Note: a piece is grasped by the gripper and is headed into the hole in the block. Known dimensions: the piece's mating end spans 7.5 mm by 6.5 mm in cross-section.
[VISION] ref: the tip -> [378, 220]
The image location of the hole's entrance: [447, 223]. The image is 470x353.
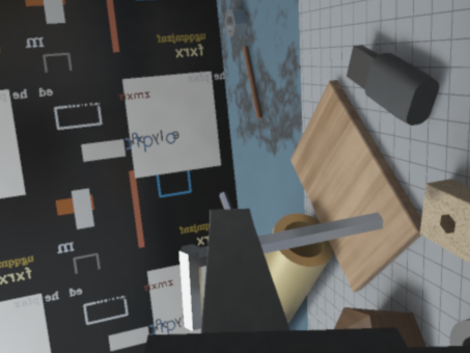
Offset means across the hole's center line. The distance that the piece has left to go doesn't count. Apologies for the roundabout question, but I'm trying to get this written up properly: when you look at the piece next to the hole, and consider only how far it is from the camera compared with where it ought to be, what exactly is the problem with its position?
It's too far from the camera

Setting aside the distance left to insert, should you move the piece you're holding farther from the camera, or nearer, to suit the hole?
Nearer

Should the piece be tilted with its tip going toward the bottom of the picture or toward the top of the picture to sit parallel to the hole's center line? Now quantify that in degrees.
0°

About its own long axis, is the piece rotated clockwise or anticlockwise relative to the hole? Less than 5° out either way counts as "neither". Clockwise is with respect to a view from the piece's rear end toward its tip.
neither
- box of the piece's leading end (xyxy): [373, 213, 383, 228]
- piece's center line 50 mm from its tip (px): [260, 244]
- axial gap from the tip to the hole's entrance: 19.1 mm
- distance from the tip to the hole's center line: 14.7 mm
